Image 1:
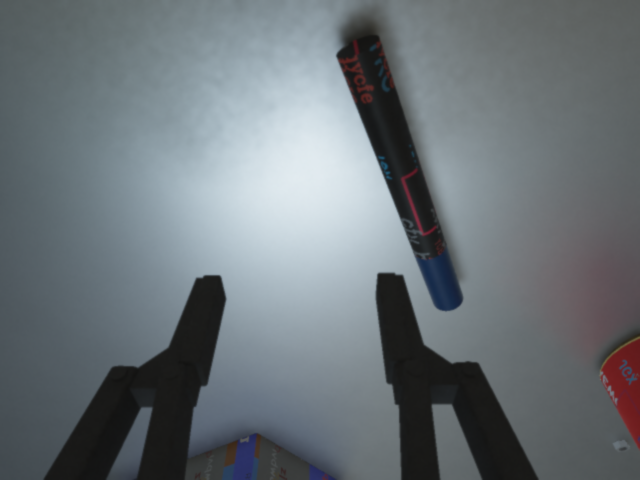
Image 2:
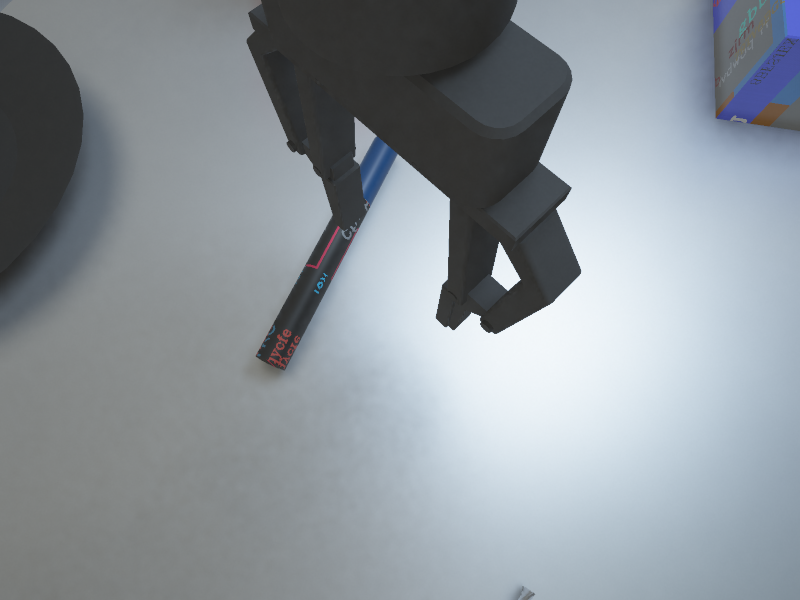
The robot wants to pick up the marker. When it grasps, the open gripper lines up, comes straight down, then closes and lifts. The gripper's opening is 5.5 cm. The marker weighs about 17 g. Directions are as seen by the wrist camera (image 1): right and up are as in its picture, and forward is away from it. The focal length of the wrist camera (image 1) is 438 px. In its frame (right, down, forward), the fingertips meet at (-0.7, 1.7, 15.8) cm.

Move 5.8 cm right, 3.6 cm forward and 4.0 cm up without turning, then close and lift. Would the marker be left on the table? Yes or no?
No

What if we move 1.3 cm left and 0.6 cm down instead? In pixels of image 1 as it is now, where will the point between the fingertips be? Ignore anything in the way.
(262, 301)

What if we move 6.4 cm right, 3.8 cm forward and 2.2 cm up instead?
(446, 228)

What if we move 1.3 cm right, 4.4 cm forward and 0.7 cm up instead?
(333, 261)

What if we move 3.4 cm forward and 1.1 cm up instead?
(303, 253)

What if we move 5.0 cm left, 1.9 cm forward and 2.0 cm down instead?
(179, 329)

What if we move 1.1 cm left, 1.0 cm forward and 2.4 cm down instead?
(273, 346)

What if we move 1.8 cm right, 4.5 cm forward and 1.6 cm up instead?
(342, 241)
